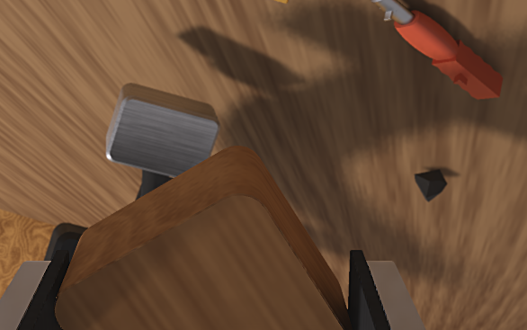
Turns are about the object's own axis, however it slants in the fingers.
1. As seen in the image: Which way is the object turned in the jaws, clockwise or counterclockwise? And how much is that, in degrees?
Counterclockwise, 31 degrees
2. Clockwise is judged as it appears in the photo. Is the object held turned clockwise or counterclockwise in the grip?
Counterclockwise
